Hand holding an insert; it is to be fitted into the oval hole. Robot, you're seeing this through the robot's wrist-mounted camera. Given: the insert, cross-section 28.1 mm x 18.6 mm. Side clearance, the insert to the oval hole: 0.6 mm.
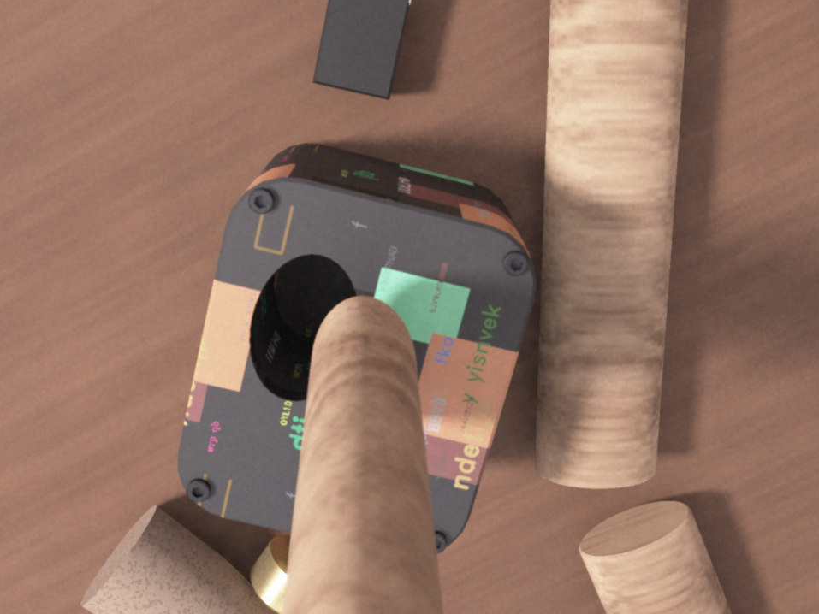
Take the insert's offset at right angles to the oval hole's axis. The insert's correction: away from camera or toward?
Toward the camera.

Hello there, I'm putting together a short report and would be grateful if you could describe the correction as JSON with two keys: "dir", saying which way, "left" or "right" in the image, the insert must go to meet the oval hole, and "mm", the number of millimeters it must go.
{"dir": "left", "mm": 12.1}

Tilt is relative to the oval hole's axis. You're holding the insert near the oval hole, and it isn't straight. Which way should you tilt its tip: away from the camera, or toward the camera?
away

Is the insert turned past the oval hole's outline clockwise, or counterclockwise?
counterclockwise

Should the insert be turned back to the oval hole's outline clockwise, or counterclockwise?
clockwise

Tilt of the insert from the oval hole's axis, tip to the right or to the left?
Left

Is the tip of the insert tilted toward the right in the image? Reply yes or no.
no
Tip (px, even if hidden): x=364, y=368
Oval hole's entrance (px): x=303, y=329
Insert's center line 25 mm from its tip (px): x=363, y=437
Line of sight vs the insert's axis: 25 degrees
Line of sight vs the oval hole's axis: 19 degrees
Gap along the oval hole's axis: 9.9 mm
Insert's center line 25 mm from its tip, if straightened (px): x=357, y=424
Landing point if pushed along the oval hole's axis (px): x=366, y=349
